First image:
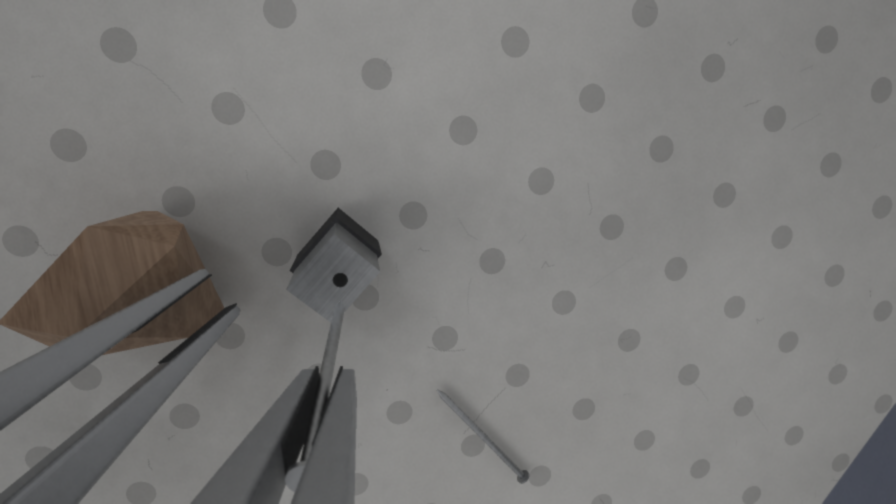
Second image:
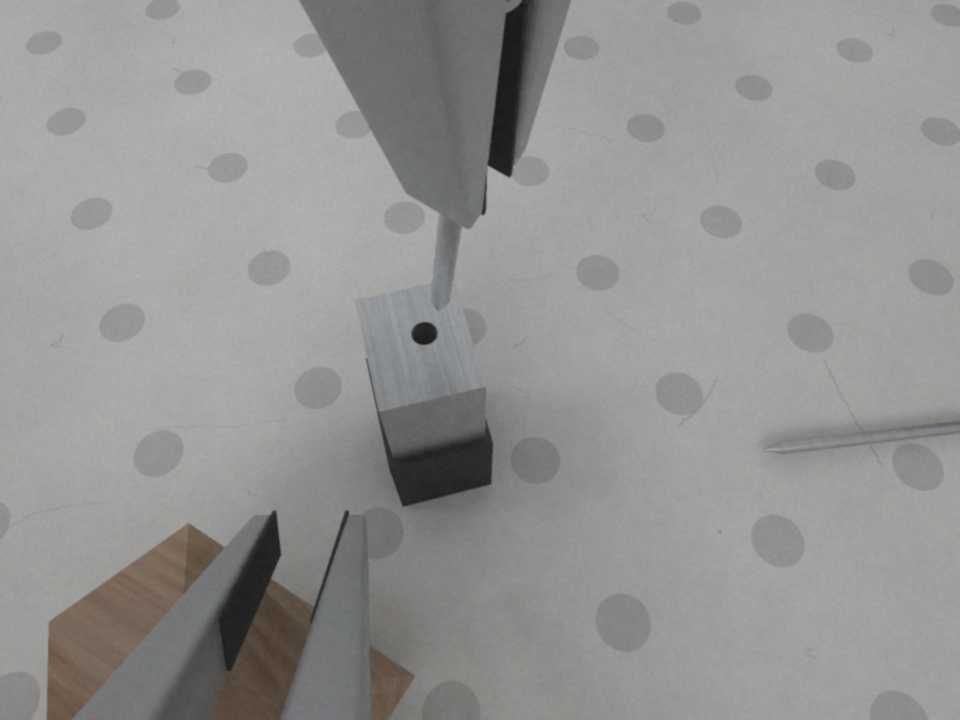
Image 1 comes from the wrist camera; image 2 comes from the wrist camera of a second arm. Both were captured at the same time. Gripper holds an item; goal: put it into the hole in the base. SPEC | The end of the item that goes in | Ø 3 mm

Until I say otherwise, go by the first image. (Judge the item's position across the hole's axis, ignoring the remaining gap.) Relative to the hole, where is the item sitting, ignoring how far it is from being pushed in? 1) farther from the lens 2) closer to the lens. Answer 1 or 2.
1
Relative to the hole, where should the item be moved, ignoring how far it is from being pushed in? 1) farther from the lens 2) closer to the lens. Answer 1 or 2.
2
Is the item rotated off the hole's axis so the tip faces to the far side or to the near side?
Near side
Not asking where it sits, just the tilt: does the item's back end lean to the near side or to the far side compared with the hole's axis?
Far side
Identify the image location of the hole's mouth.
(340, 280)
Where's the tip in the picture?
(340, 301)
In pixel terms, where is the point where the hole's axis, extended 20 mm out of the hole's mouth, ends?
(338, 299)
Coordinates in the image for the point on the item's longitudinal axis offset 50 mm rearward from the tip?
(316, 421)
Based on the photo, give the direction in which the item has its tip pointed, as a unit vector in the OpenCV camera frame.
[-0.10, -0.39, 0.91]
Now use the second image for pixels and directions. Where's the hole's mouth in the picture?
(424, 333)
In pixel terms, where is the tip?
(438, 310)
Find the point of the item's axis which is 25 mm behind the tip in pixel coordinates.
(448, 234)
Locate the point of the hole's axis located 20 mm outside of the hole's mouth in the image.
(414, 265)
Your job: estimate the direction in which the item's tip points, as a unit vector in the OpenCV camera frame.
[-0.10, 0.31, 0.95]
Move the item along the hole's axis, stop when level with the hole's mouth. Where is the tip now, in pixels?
(441, 341)
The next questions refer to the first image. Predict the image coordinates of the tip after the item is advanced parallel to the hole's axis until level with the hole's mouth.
(341, 290)
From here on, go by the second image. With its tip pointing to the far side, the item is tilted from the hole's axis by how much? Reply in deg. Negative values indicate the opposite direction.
+10.2
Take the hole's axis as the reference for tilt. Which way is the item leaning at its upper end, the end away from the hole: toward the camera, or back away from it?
Toward the camera
